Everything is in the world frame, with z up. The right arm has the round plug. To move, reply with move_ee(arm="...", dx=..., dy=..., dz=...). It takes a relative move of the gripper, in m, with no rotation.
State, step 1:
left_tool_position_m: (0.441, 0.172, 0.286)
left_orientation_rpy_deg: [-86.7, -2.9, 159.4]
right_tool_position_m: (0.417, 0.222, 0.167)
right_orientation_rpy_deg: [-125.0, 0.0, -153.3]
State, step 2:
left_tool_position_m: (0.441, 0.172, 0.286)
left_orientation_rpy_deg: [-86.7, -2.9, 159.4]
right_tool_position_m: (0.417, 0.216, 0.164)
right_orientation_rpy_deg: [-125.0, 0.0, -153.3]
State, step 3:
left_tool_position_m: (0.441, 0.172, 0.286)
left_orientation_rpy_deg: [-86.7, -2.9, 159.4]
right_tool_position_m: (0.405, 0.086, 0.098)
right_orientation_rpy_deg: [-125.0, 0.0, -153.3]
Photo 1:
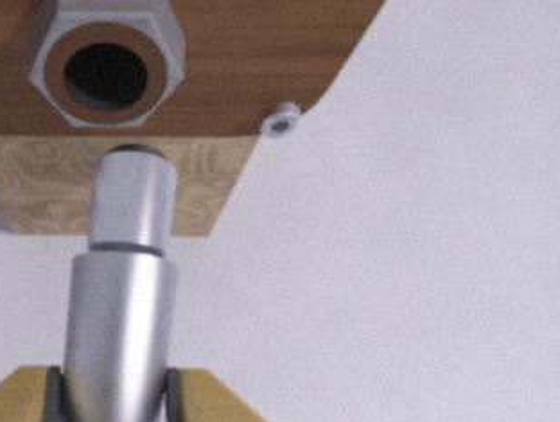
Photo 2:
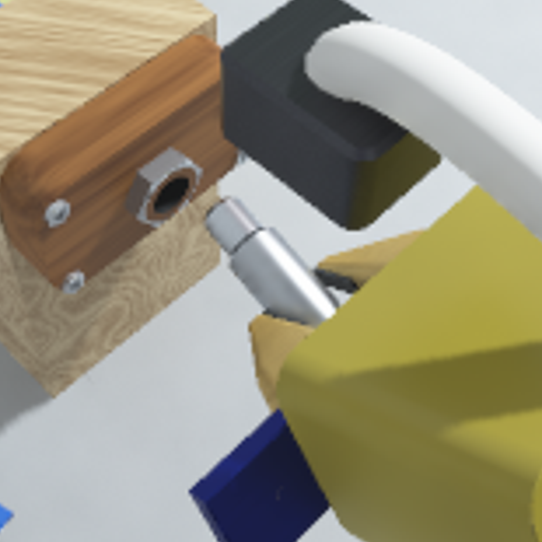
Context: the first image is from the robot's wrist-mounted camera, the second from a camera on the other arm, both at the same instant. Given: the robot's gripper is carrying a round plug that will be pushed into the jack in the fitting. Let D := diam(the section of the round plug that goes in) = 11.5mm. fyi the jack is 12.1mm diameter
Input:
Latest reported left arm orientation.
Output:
[-86.7, -2.9, 159.4]
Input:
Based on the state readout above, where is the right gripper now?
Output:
(0.405, 0.086, 0.098)
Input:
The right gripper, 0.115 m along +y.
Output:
move_ee(arm="right", dx=0.000, dy=0.115, dz=0.000)
